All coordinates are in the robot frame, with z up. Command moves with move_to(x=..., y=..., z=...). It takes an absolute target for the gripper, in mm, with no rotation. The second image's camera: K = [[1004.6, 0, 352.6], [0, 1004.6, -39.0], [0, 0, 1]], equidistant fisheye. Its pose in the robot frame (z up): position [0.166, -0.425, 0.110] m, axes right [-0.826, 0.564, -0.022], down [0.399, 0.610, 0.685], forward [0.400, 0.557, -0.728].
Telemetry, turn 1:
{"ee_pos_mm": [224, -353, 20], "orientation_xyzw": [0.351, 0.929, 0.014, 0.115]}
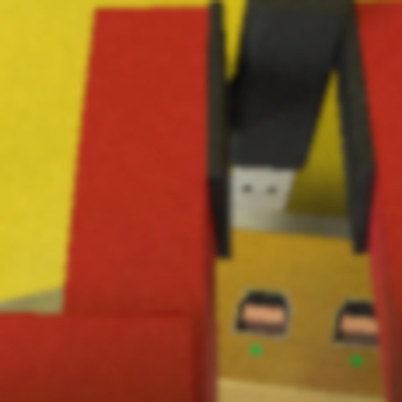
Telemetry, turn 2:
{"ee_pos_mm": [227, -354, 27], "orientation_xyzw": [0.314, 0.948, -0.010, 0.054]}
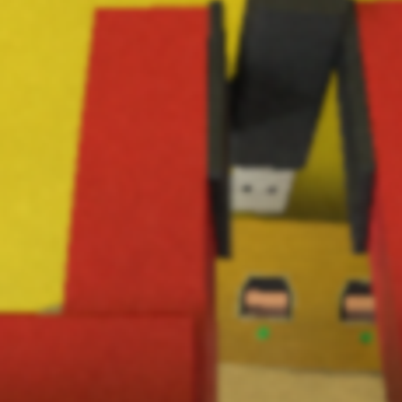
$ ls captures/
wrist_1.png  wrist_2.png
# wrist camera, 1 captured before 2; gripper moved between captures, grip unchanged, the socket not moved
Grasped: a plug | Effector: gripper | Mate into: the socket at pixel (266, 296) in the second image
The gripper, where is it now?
[227, -354, 27]
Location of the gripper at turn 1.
[224, -353, 20]
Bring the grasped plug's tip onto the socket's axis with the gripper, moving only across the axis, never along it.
move_to(x=226, y=-353, z=32)
